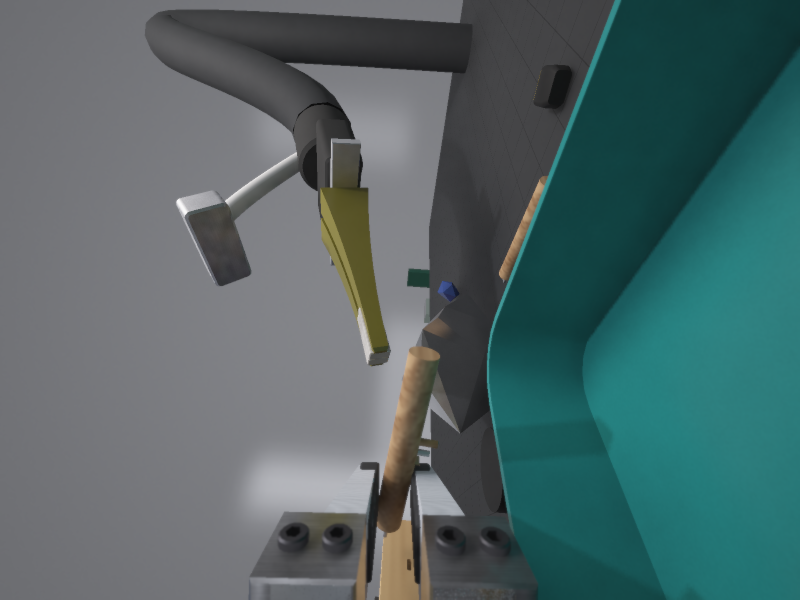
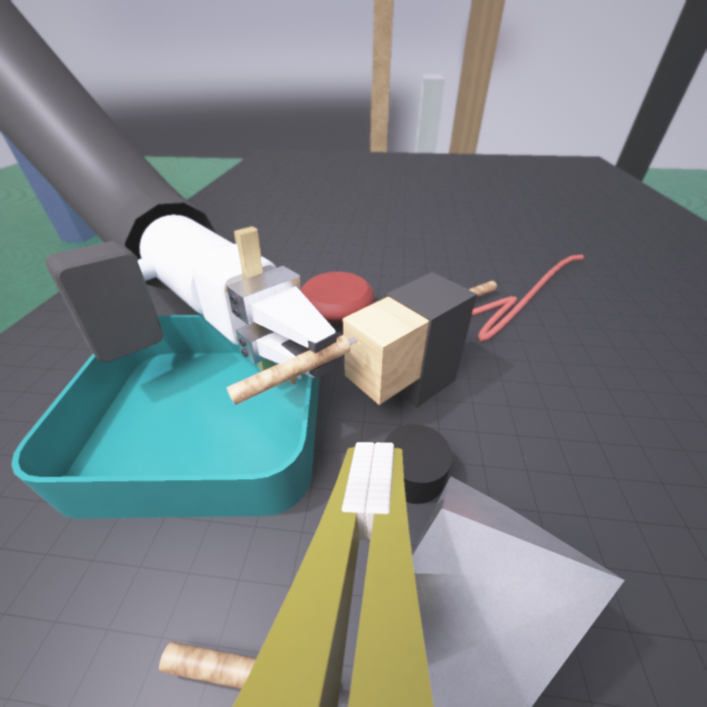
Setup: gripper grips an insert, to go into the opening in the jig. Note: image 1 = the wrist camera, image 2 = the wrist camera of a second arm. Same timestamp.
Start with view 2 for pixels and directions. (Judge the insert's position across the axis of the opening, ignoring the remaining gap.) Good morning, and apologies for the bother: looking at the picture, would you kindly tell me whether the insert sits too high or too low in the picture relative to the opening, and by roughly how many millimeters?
Too high, by 2.3 mm

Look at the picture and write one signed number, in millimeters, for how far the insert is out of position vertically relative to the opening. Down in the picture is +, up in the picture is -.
-2.3 mm

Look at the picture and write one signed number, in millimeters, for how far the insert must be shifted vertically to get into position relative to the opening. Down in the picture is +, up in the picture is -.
+2.3 mm

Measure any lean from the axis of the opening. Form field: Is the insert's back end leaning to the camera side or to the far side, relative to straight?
The back end leans 12° to the far side.

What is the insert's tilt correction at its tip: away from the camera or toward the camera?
The tip needs 12° away from the camera.

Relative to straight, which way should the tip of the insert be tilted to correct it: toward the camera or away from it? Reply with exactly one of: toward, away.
away

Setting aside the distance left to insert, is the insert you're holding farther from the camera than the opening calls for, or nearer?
Nearer

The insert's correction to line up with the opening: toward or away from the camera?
Away
